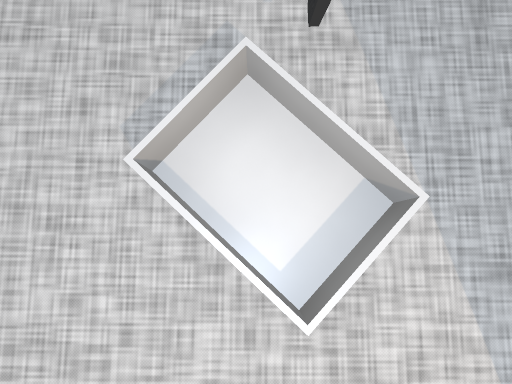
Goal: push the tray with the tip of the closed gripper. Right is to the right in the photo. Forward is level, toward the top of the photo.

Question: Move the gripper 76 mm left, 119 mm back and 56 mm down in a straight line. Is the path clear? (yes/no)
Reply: no
